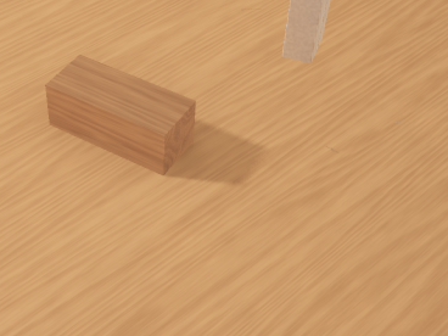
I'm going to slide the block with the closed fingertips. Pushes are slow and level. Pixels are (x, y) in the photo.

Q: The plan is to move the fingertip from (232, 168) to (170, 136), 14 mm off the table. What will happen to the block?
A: It slides along with almost no turn.
